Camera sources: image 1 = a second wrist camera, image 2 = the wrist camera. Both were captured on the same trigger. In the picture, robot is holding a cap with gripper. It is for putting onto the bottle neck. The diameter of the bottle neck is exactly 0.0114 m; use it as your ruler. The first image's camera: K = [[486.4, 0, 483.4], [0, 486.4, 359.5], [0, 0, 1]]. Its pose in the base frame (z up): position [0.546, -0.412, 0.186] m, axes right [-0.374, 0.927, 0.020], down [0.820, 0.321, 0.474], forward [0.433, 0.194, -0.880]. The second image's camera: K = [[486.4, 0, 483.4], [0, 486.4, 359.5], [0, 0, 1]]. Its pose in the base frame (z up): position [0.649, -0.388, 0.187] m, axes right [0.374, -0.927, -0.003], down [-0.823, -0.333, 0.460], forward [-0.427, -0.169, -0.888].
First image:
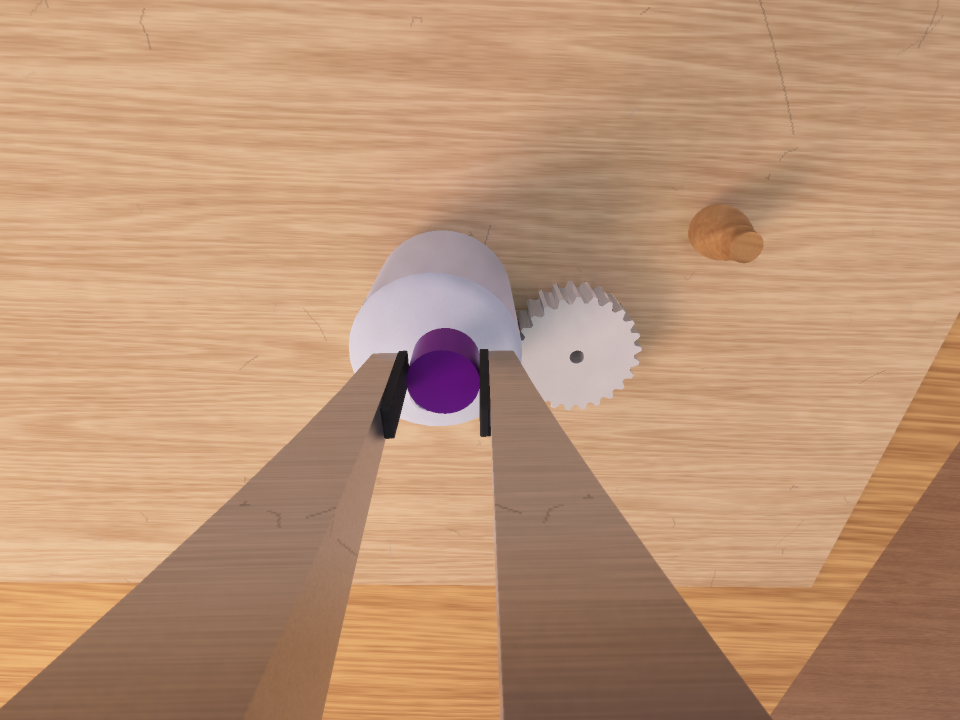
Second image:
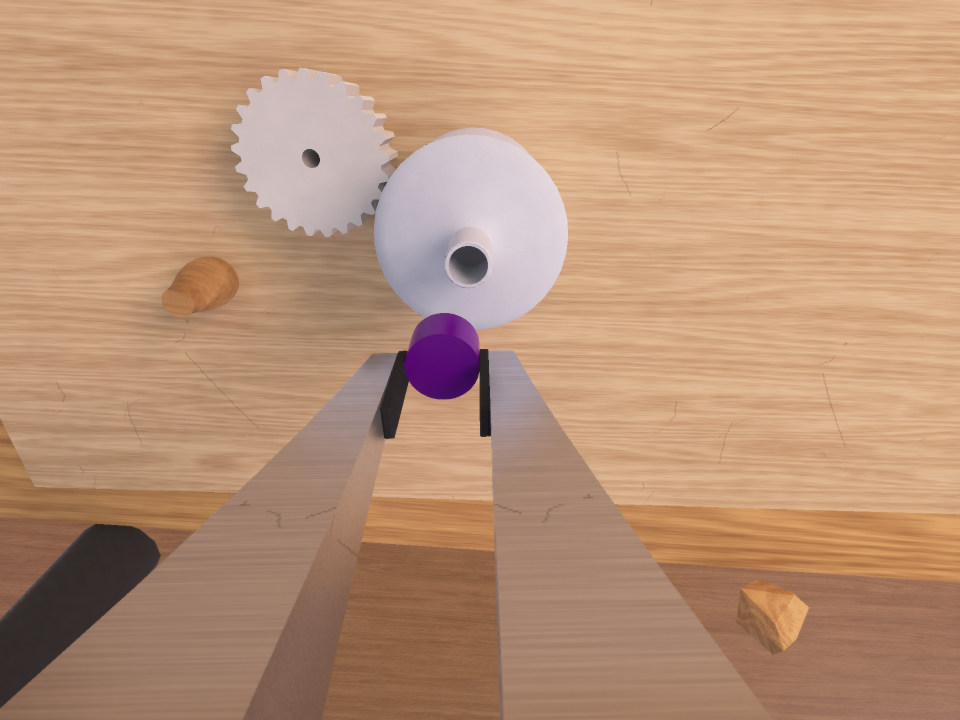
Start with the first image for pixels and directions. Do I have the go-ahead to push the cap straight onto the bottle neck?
No. Move the cap 2.8 mm left and 17.0 mm away from the camera. Then push it straight on.
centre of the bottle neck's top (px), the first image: [430, 396]
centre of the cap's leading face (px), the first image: [446, 358]
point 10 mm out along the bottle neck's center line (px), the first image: [427, 418]
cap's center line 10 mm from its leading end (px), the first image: [443, 379]
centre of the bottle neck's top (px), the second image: [468, 265]
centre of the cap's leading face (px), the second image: [445, 344]
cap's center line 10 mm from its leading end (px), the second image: [442, 364]
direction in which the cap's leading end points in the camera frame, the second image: [-0.01, -0.47, 0.88]
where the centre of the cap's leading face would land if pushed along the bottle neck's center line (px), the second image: [448, 329]
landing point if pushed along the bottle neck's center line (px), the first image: [447, 342]
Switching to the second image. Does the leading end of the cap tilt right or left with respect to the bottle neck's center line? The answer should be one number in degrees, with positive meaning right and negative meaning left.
-1
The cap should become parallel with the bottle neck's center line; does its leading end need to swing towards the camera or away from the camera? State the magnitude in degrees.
0°
